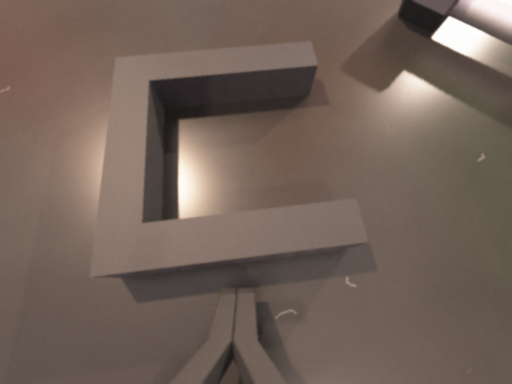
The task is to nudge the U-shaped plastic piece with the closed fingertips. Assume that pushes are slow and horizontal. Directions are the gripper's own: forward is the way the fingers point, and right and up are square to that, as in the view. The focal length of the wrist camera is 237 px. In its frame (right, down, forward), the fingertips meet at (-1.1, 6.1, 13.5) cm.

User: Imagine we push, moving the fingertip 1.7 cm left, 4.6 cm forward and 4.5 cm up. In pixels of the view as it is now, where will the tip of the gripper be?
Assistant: (214, 192)

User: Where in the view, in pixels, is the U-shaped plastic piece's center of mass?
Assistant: (202, 149)

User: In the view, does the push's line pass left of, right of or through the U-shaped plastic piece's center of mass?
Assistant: Through it

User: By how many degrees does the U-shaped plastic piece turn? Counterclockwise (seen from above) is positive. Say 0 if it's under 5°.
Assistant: 0
